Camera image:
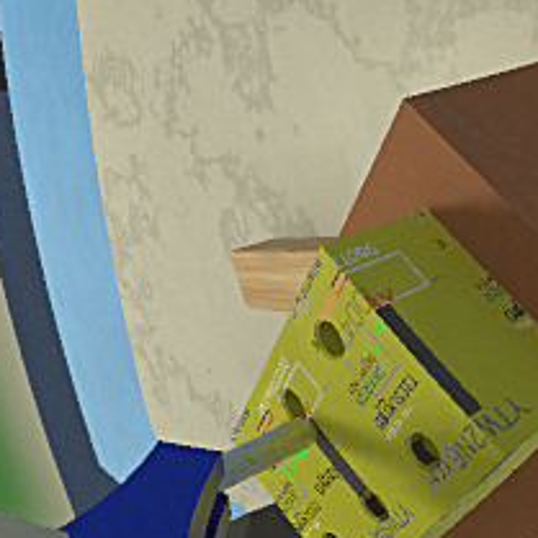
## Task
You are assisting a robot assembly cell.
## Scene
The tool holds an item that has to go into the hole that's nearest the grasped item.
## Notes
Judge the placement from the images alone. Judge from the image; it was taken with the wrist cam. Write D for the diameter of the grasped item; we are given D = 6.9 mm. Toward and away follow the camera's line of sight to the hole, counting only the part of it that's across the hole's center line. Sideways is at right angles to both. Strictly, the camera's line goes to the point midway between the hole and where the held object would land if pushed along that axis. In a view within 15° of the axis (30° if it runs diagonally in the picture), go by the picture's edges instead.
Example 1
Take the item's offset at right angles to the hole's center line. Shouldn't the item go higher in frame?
Yes
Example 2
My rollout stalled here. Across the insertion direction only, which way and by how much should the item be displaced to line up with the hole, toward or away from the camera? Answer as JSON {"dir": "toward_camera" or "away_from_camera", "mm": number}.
{"dir": "away_from_camera", "mm": 3.8}
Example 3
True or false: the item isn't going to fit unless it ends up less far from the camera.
False
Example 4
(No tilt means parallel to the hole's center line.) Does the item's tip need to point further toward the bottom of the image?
Yes
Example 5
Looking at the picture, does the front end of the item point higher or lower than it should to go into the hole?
higher
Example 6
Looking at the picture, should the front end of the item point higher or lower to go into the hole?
lower
